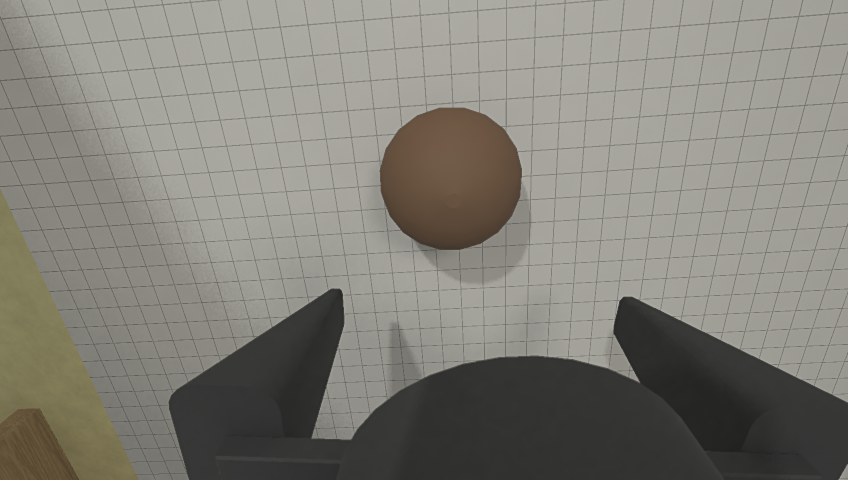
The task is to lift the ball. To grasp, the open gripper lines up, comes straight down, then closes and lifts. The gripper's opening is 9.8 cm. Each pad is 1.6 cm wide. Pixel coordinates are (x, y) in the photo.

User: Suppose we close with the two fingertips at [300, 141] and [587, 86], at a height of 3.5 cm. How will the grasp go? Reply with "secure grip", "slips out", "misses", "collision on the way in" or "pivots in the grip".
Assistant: slips out
